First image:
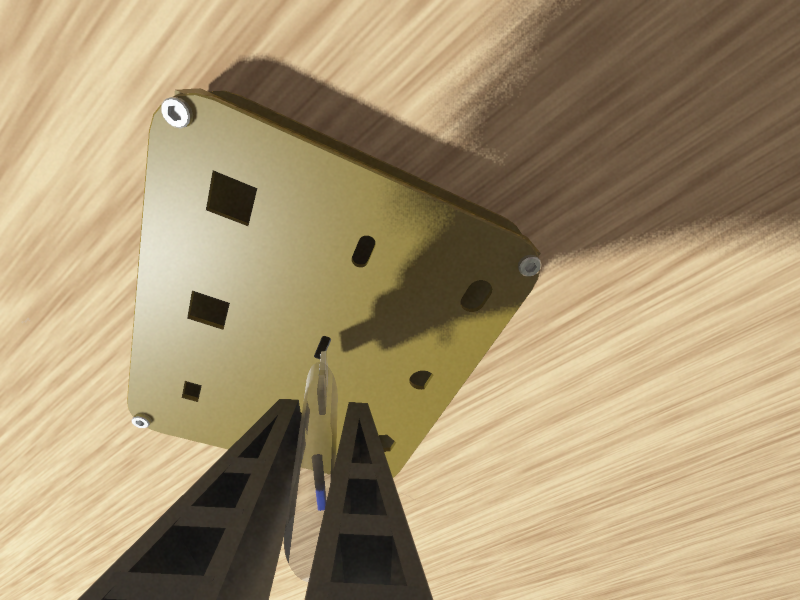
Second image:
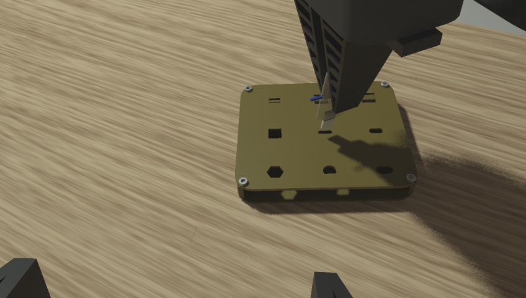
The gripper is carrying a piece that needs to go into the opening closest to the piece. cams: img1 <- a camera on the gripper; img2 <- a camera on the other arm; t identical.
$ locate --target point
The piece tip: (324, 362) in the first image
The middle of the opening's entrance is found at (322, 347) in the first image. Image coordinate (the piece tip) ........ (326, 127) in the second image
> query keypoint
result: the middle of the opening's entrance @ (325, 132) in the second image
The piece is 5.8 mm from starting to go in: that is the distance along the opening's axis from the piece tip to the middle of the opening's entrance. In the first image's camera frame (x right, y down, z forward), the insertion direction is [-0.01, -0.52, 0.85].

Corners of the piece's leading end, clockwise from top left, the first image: (320, 350), (326, 350), (328, 373), (322, 373)
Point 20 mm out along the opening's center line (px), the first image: (308, 399)
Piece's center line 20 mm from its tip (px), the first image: (320, 414)
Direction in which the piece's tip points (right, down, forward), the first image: [-0.13, -0.46, 0.88]
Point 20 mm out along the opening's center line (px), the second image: (327, 110)
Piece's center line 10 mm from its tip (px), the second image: (329, 117)
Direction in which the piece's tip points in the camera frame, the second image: [-0.06, 0.60, 0.80]
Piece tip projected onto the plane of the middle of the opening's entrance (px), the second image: (325, 133)
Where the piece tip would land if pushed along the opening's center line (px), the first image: (328, 348)
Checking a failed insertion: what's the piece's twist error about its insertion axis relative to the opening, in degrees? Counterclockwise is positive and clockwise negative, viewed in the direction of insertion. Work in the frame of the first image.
22°
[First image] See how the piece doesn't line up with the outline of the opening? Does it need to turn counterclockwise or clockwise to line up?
clockwise
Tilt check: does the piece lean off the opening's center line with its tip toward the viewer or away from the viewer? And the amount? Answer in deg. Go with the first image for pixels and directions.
6° away
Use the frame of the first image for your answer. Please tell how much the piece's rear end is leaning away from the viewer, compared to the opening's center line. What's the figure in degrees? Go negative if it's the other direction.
-6
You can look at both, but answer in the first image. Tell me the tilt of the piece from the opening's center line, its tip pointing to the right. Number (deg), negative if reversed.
-5
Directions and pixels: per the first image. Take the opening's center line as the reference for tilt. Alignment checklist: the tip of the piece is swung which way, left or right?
left
